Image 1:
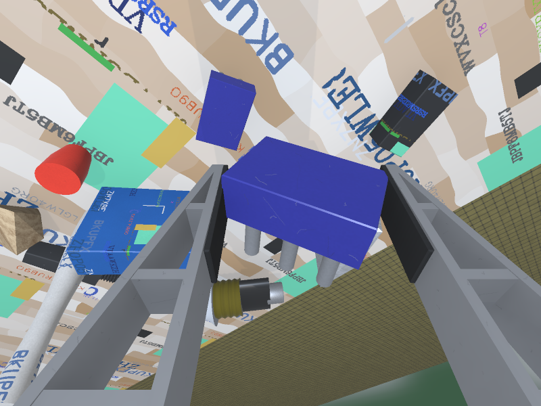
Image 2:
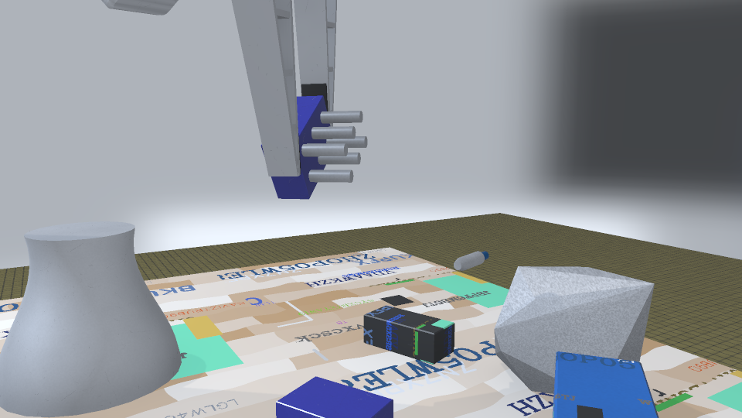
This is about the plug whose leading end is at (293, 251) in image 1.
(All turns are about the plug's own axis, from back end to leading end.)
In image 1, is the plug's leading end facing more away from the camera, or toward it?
away
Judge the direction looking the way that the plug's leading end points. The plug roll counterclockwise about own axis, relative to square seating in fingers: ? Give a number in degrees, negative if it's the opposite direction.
-24.5
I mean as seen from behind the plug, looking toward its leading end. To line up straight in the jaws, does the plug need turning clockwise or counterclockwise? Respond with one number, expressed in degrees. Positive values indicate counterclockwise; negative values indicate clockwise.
24.5
